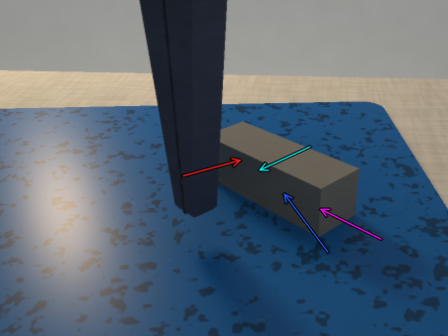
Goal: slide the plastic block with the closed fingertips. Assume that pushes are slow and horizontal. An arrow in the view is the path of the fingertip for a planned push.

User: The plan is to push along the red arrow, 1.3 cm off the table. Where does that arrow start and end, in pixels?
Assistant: From (182, 176) to (240, 160)

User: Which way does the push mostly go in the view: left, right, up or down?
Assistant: right

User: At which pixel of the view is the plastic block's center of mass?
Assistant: (276, 173)

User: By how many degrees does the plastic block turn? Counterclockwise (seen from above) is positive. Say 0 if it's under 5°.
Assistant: -20
